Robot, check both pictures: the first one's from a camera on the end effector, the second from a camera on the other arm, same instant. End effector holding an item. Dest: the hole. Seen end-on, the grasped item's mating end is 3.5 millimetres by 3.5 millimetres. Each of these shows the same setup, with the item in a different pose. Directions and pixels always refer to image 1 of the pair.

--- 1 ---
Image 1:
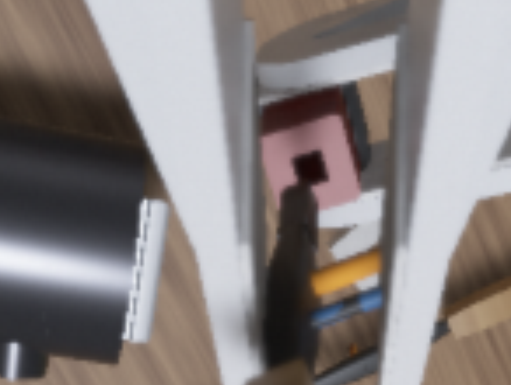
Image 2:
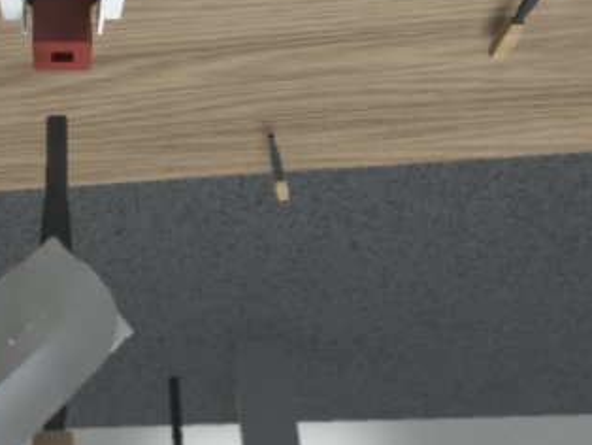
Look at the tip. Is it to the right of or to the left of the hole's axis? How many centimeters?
Left, 0.11 cm

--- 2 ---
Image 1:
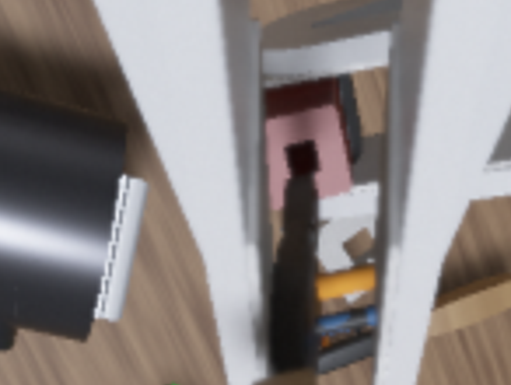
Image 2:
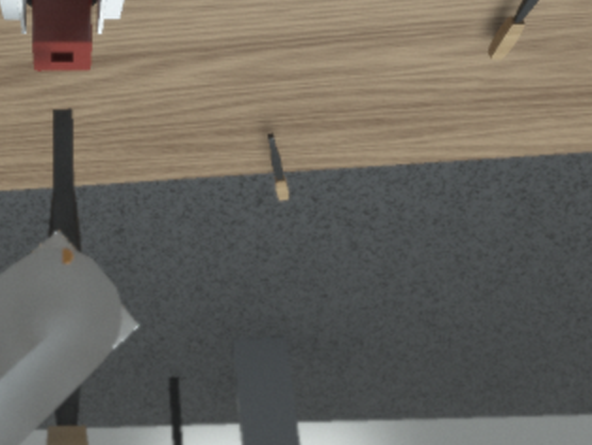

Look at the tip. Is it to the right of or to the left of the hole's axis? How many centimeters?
Right, 0.02 cm

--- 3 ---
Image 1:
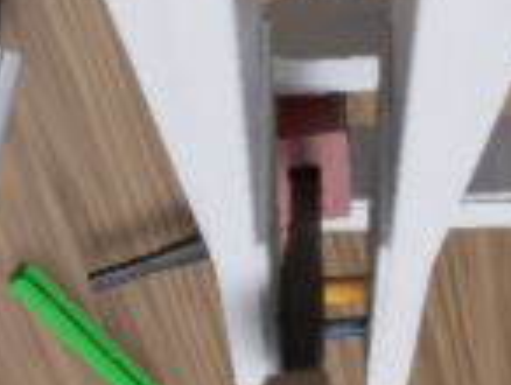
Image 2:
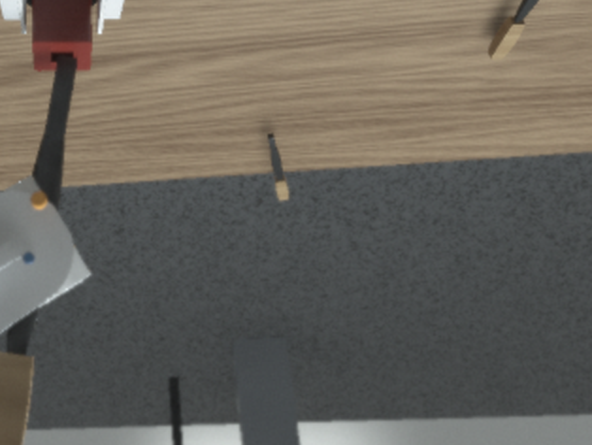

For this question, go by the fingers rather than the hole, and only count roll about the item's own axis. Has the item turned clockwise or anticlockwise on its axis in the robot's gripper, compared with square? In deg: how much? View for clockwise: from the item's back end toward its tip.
Anticlockwise, 5°

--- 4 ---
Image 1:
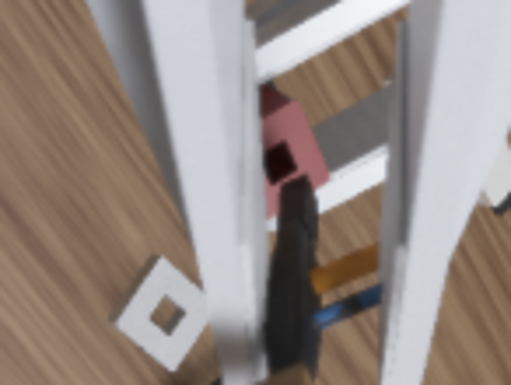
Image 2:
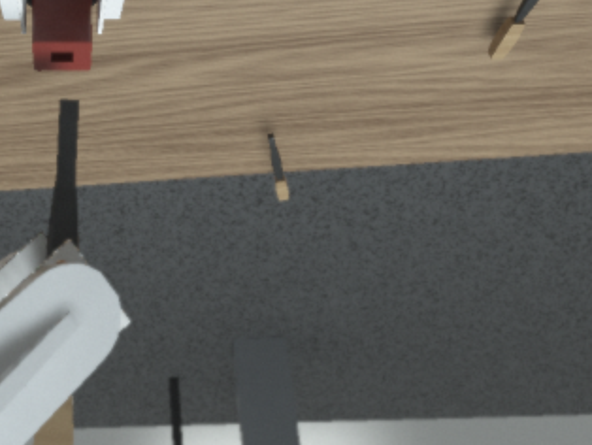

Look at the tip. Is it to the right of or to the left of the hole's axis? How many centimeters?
Left, 0.02 cm

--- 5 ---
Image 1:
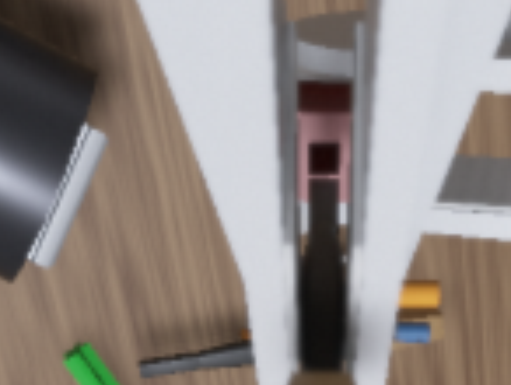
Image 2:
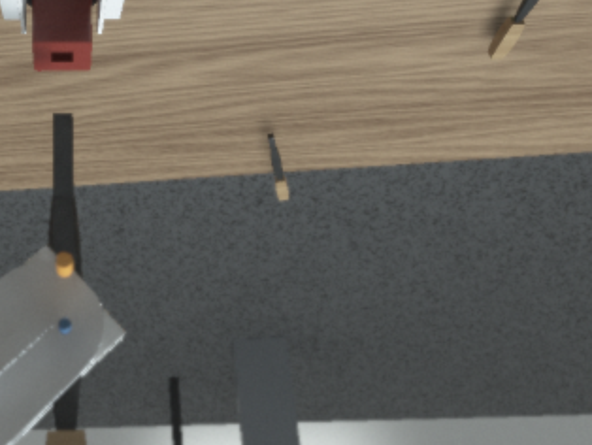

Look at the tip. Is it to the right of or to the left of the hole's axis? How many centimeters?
0.00 cm

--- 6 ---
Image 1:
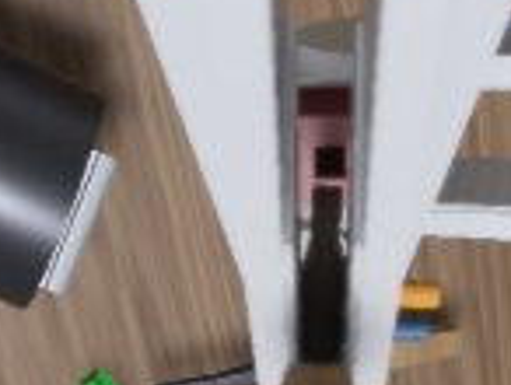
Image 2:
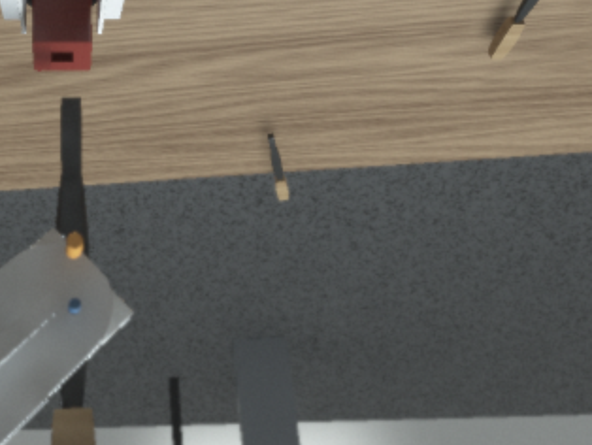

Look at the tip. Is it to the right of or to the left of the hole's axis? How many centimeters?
Left, 0.03 cm
